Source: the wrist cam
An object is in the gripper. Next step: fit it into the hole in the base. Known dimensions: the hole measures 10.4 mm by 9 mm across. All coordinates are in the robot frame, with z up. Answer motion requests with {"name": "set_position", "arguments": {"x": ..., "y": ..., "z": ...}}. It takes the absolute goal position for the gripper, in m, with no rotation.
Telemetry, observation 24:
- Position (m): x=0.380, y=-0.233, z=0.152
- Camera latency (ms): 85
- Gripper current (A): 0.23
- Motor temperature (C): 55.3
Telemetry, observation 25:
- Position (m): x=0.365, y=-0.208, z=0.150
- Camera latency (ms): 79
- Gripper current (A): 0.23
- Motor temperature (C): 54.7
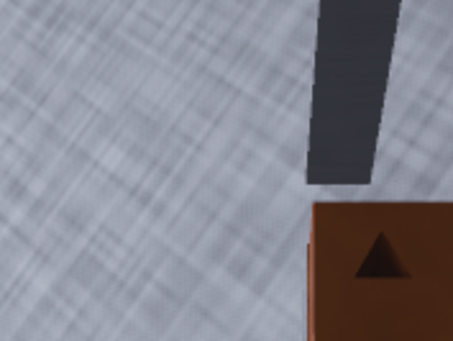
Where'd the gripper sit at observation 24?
x=0.380, y=-0.233, z=0.152
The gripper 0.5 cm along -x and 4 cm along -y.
{"name": "set_position", "arguments": {"x": 0.360, "y": -0.248, "z": 0.150}}
